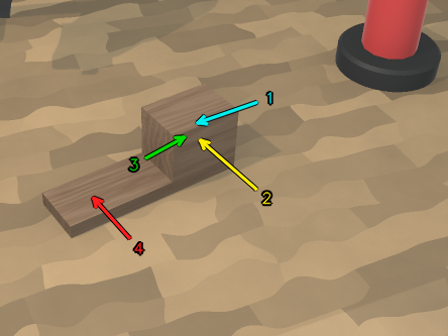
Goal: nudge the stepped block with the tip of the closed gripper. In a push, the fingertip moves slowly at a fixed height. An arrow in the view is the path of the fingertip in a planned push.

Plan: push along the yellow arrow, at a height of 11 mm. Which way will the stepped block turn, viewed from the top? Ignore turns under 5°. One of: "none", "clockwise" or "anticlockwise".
anticlockwise
